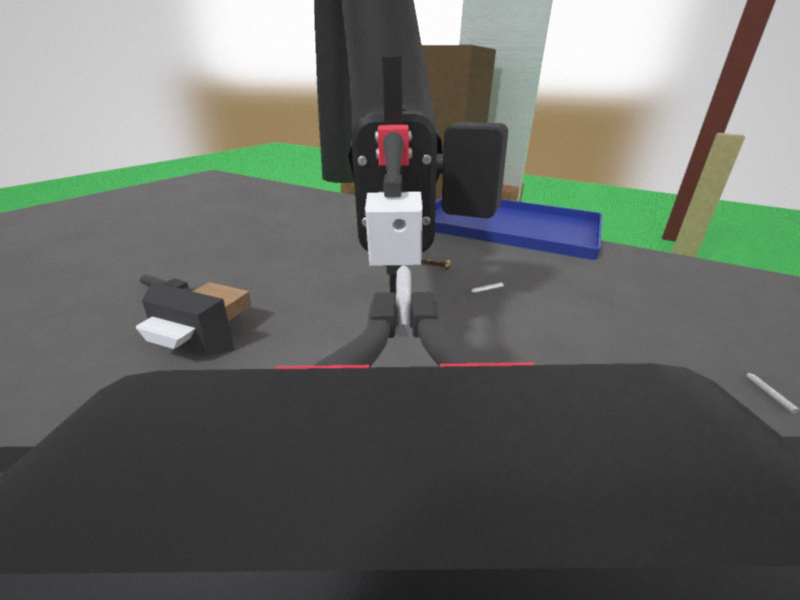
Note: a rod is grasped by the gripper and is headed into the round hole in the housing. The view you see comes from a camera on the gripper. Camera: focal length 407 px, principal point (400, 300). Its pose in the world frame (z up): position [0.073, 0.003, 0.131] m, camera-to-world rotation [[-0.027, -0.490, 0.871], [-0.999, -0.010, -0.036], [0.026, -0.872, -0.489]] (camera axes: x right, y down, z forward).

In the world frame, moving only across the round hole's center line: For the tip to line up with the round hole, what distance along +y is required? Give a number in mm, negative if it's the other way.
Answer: 1.3
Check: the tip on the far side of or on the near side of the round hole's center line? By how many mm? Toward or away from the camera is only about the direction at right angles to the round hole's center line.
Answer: 1.1 mm to the near side
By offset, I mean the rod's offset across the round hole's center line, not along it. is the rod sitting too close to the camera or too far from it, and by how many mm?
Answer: too close to the camera, 1.1 mm
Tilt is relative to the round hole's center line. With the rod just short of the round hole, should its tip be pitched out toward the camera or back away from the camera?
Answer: Out toward the camera
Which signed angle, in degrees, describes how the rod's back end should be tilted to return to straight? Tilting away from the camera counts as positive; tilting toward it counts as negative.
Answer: +4°
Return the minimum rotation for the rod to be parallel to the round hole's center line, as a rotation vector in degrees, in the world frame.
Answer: [0, -4, 1]
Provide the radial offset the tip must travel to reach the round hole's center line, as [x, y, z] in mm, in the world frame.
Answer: [0.2, 1.3, -1.1]
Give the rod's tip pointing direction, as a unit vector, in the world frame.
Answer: [0.99, -0.03, 0.11]
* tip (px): (403, 269)
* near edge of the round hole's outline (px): (399, 219)
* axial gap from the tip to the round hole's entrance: 31.7 mm
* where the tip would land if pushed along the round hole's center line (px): (402, 222)
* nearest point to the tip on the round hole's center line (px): (399, 271)
